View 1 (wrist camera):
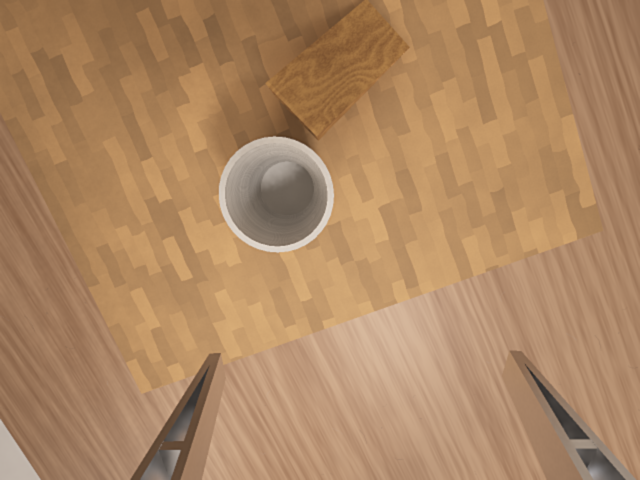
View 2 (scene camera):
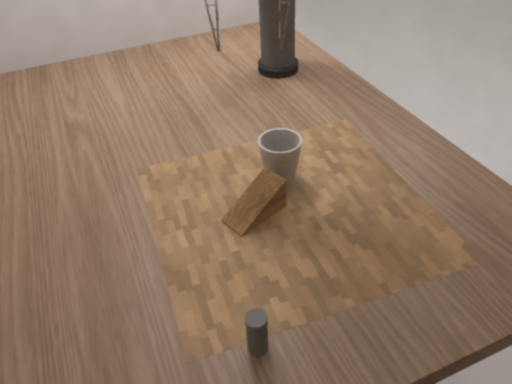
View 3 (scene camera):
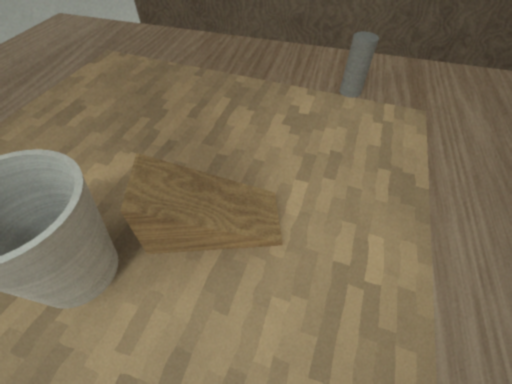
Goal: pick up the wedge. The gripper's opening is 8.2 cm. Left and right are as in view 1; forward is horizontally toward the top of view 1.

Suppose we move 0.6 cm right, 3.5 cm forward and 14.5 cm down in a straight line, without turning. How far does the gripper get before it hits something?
All the way
